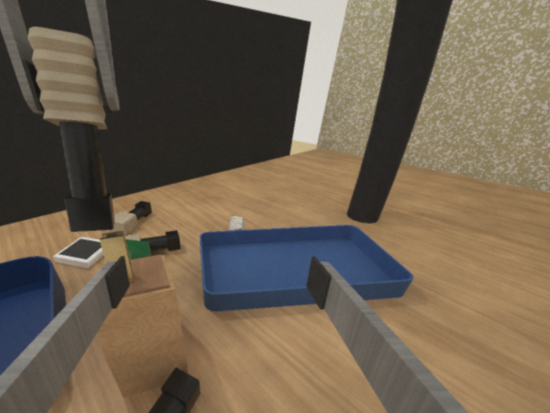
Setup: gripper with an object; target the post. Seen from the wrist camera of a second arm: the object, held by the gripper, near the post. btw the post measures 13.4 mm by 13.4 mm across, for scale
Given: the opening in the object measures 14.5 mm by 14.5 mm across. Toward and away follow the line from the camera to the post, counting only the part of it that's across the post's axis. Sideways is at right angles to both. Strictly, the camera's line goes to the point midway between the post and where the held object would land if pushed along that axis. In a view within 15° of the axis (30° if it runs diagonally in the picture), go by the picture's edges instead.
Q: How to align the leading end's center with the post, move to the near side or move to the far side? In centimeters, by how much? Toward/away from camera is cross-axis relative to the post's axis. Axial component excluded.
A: Hard to tell from this view: probably between 0.3 cm to the near side and 0.7 cm to the far side. A closer look or another angle would help.

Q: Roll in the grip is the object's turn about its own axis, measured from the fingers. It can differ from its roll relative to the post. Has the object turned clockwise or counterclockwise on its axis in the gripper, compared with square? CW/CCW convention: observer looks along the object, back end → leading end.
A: Counterclockwise

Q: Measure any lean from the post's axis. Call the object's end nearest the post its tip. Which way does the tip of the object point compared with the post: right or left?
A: Left

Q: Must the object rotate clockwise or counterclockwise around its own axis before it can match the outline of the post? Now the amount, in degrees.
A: 1 degree clockwise

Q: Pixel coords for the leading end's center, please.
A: (94, 226)

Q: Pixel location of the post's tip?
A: (112, 234)

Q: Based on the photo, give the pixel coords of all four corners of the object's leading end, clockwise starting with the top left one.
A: (77, 222), (114, 221), (113, 230), (69, 232)

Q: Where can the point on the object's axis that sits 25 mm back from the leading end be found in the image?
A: (87, 182)

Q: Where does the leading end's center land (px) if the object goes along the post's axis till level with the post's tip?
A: (98, 239)
